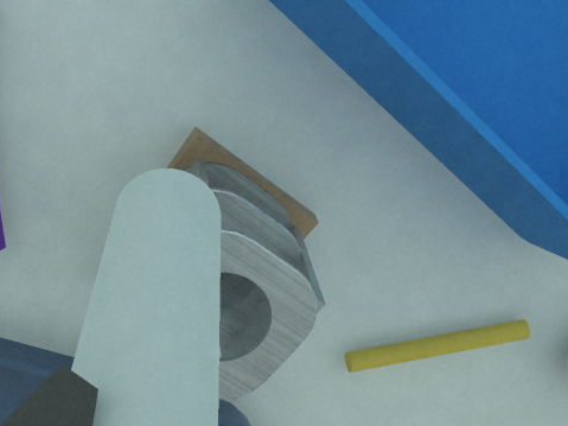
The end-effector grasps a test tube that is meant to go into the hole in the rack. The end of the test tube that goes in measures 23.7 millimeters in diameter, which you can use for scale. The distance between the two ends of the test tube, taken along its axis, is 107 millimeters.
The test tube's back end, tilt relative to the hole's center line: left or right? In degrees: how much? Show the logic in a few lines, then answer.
Tip at (168, 215)
50 mm back along its center line: (150, 347)
If it were straight, that would be at (166, 332)
The difference has a component of 17.9 px left
At about 5.91 px/mm, that's 17.9 / 5.91 = 3.0 mm
Its back end leans asin(3.0 / 50) = 3° that way, so its tip points right
Final answer: left, 3 deg
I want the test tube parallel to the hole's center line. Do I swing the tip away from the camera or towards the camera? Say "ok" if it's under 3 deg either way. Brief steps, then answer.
If it were straight, the test tube would be seen about 23° from end-on
It's seen about 27° from end-on
Its back end leans 27 - 23 = 4° away from the camera, so its tip points towards the camera
Final answer: away
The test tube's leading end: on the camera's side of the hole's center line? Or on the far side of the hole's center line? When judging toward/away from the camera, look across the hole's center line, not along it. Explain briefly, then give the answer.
Tip at (168, 215), hole at (220, 318)
Gap along the axis ≈ 8.9 mm
Pushed straight in, it lands at (168, 200)
Its miss has a component of 120.1 px towards the camera
Scale that way ≈ 3.68 px/mm
Offset = 120.1 / 3.68 = 32.6 mm
Final answer: camera's side
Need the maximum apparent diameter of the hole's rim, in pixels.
103 px
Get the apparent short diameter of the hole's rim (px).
88 px
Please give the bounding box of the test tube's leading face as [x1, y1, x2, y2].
[121, 171, 215, 256]
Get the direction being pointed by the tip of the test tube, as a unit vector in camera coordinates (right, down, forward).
[0.01, -0.53, 0.85]
